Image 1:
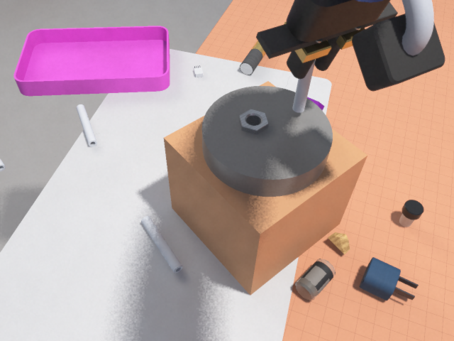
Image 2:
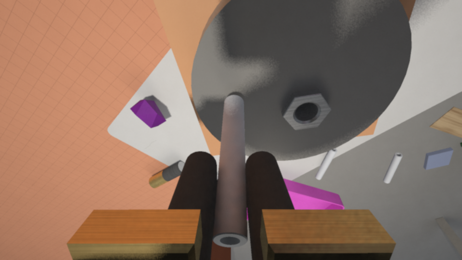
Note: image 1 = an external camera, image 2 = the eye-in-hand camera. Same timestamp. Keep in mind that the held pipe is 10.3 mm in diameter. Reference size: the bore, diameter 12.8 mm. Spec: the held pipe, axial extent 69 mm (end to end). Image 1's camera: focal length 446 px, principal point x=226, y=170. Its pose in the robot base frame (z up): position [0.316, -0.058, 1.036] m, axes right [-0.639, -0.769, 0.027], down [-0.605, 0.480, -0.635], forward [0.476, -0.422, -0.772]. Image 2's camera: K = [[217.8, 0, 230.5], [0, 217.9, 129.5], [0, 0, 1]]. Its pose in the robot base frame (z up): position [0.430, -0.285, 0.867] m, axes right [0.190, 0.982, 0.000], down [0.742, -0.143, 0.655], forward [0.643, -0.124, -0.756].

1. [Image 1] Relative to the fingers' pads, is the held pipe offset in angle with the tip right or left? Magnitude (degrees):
2° left
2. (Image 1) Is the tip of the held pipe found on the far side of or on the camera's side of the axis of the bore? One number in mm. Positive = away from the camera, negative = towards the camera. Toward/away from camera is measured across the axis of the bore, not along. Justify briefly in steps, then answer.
Image 1: tip at x=298, y=108, bore at x=253, y=119
Image 2: tip at x=234, y=103, bore at x=306, y=113
Let g be the gap along the axis, d the offset away from image 1's camera, and s the offset to the right in image 1
s ≈ 36.6 mm
In image 1 it looks 12.8 mm out along the axis: 0.72 g + 0.69 d - 0.05 s = 12.8
In image 2 it looks -31.2 mm across the axis (right is positive): -0.93 d - 0.36 s = -31.2
Solving: g = 1.7 mm, d = 19.4 mm
=> 19.4
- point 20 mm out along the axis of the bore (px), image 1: x=255, y=101
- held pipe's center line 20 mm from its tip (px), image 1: x=302, y=90
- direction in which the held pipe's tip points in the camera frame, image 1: [-0.04, 0.66, 0.75]
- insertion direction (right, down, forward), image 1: [-0.03, 0.64, 0.77]
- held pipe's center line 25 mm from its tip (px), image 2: x=233, y=135
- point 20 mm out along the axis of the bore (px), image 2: x=317, y=138
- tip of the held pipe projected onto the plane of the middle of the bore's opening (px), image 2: x=234, y=101
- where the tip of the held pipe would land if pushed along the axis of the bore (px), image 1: x=298, y=110
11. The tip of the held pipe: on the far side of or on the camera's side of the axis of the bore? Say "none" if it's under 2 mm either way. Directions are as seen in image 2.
camera's side
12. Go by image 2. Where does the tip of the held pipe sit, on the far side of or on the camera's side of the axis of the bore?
camera's side
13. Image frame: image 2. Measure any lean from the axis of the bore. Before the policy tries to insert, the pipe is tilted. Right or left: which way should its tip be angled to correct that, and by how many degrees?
Left, 2 degrees
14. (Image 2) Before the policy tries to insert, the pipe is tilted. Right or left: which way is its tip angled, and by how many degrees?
Right, 2 degrees
